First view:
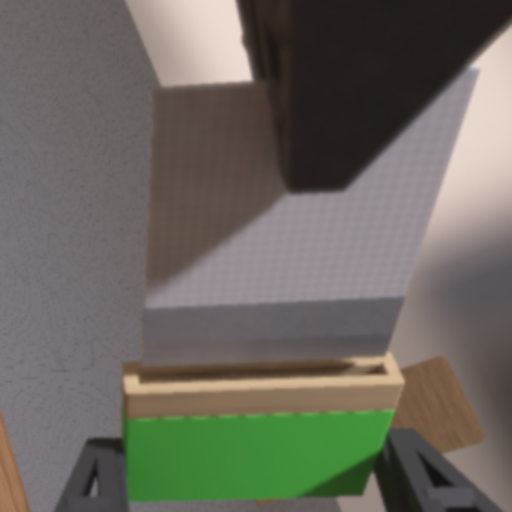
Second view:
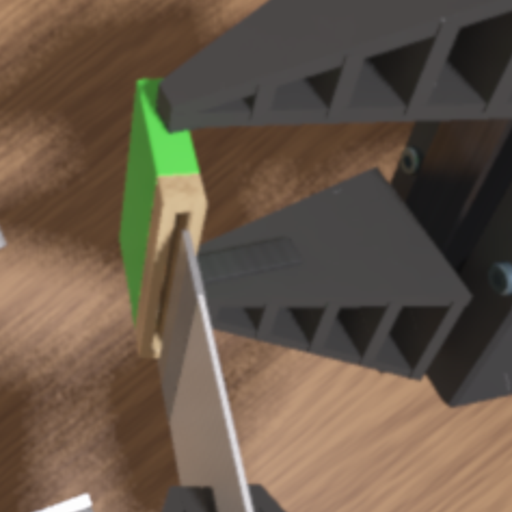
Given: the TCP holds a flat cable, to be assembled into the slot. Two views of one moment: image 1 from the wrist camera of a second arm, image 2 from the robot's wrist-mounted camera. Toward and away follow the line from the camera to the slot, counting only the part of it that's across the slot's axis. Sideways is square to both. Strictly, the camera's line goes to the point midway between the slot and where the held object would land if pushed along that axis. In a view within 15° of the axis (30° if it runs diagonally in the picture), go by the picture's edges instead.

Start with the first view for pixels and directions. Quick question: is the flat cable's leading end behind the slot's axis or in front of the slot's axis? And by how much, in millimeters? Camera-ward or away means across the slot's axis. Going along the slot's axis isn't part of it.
0.0 mm
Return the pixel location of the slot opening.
(259,372)
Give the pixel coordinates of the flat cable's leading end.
(261,359)
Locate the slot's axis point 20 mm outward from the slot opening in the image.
(282,248)
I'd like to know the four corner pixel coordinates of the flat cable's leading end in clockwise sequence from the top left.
(144,361), (379,352), (381,357), (145,366)
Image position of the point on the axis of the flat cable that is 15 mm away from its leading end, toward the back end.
(278,266)
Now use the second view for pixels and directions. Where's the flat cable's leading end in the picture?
(172,302)
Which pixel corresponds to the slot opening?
(169,288)
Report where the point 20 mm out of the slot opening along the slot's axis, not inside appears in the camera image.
(195,416)
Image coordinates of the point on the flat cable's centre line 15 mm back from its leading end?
(191,398)
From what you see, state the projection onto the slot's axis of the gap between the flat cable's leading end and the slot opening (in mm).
2.4
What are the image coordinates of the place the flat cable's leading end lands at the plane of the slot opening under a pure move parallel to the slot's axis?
(169,288)
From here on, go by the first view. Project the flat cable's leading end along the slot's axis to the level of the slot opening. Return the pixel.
(259,372)
